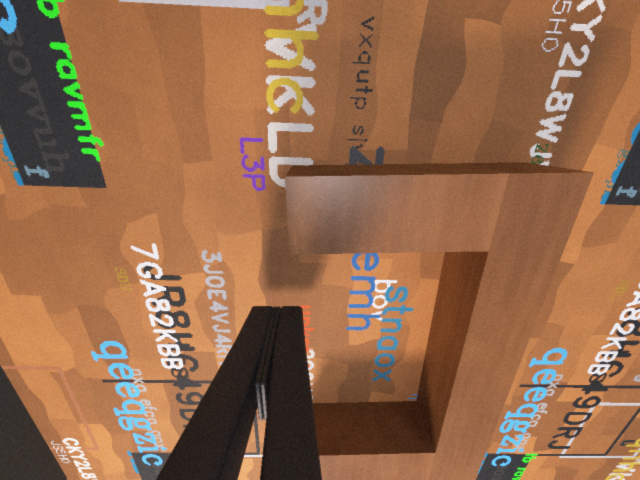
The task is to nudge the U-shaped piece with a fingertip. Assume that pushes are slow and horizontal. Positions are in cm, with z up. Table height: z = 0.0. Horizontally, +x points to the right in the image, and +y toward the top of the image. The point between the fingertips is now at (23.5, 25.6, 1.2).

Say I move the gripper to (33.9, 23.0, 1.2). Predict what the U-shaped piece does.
It slides along with almost no turn.

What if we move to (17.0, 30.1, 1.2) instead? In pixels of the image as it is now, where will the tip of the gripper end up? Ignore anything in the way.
(102, 227)

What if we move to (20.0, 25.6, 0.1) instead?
(209, 307)
